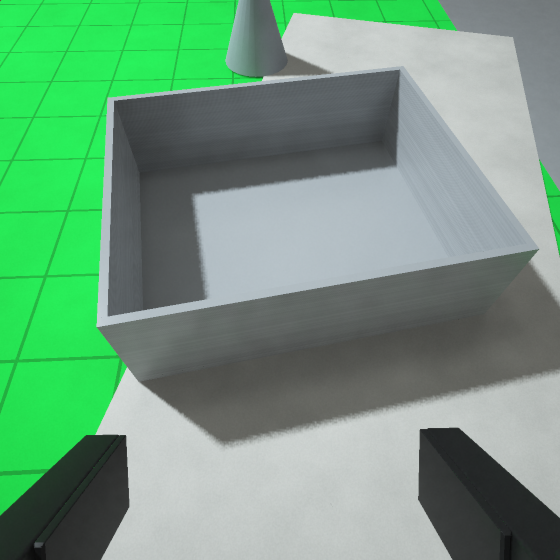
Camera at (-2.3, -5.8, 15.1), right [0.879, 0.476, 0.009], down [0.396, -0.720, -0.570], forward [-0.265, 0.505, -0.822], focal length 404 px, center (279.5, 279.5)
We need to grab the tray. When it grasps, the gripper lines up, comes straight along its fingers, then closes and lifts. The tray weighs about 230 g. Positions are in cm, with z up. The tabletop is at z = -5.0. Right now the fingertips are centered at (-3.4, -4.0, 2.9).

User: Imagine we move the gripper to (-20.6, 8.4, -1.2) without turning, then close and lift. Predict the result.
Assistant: It's held firmly, and lifts cleanly.
